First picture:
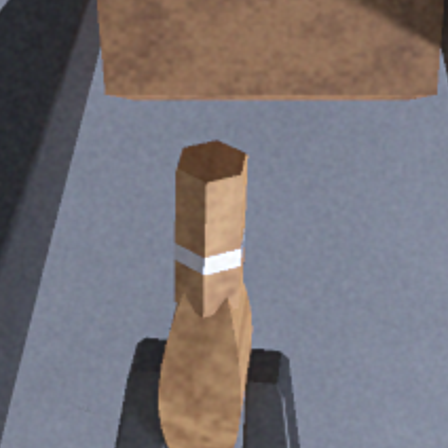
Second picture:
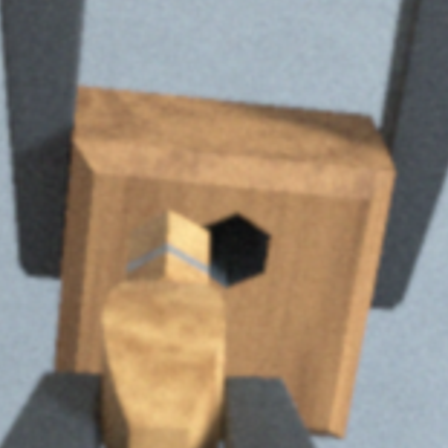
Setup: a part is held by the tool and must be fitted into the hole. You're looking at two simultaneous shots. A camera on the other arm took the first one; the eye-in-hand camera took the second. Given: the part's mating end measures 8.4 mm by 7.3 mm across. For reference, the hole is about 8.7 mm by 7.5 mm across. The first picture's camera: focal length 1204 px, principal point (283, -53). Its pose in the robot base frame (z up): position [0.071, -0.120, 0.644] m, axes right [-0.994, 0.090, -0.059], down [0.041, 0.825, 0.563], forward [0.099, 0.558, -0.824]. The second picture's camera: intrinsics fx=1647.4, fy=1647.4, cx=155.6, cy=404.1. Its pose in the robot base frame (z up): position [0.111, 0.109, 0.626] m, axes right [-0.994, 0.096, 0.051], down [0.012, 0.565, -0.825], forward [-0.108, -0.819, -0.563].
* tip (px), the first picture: (212, 160)
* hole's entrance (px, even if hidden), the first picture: (279, 61)
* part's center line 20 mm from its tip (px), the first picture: (208, 304)
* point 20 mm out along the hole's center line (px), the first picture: (279, 206)
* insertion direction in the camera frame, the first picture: [0.00, -0.88, -0.48]
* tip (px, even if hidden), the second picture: (168, 250)
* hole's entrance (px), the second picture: (232, 250)
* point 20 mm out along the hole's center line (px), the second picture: (244, 337)
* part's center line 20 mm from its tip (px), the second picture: (165, 330)
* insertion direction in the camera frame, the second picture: [-0.02, -0.48, 0.88]
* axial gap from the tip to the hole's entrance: 10.4 mm
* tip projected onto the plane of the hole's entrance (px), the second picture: (166, 209)
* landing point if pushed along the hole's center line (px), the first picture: (209, 81)
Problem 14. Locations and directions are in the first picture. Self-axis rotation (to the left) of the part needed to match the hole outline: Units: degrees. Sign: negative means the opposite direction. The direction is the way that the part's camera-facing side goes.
-5
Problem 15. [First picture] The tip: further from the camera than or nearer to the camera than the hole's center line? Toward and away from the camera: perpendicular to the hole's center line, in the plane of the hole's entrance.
nearer
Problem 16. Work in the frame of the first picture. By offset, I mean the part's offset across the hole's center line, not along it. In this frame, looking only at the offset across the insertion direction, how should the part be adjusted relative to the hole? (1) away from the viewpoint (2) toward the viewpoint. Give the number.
1
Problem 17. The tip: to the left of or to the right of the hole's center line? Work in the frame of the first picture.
left
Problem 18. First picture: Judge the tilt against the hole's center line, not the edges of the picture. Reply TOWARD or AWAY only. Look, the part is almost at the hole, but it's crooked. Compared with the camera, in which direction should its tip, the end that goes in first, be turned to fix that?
TOWARD
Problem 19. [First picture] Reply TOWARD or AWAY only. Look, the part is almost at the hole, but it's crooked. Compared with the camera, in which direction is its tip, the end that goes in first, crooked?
AWAY
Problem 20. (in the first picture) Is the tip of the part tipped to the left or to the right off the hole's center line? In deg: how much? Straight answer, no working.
right, 3°
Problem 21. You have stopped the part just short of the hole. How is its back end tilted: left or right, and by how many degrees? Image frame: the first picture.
Left, 3°
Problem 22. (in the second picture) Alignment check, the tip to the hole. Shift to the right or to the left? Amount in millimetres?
right, 6.3 mm
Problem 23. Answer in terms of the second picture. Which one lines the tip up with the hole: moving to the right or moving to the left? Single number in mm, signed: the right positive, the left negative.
+6.3
